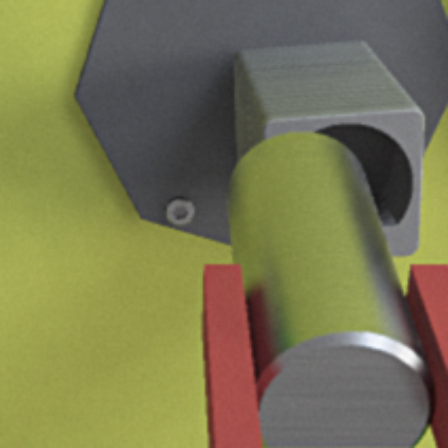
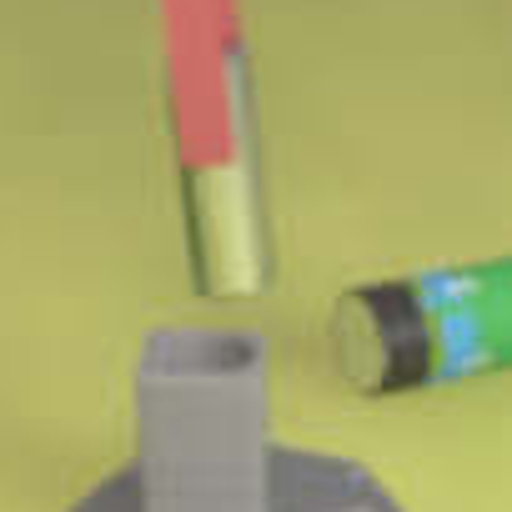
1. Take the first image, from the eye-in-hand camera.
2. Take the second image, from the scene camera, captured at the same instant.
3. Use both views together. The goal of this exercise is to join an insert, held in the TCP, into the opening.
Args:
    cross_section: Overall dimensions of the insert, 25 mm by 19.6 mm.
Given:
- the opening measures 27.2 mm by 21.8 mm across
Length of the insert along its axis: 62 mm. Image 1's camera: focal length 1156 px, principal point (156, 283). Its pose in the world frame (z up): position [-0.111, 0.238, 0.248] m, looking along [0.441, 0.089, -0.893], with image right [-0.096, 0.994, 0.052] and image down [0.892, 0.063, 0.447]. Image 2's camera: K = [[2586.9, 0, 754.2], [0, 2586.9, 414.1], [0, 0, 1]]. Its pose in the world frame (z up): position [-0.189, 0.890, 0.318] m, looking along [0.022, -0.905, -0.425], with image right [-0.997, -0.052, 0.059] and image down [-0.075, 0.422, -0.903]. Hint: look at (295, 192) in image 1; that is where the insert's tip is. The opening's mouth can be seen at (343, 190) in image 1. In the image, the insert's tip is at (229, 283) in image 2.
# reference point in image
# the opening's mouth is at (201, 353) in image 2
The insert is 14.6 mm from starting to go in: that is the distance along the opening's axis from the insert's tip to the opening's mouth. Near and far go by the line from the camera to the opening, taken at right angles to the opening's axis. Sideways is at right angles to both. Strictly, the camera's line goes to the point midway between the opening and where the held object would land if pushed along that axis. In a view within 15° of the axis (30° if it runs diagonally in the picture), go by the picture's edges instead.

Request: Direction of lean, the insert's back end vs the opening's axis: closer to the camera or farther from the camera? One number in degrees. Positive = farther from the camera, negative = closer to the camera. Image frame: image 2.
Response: 3.9
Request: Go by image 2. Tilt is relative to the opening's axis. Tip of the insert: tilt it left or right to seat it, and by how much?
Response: Left by 5.5°
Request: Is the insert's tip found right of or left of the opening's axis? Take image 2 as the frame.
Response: Right
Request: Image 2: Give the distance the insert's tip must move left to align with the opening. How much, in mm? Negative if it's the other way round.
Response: 7
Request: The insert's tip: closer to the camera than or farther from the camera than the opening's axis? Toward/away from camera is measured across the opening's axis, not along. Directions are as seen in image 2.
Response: Farther
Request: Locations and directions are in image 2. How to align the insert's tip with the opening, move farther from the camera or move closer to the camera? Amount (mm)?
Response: Closer, 11 mm
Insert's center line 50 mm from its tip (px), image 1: (331, 359)
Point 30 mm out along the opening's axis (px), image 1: (378, 257)
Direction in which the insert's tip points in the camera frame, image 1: [0.00, -0.54, 0.84]
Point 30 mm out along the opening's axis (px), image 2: (198, 243)
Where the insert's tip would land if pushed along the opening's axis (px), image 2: (231, 335)
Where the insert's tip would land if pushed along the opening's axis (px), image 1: (283, 163)
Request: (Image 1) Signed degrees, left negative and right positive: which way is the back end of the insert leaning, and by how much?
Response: -5.3°
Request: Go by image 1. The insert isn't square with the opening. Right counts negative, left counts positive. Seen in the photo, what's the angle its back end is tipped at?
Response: 5.3°
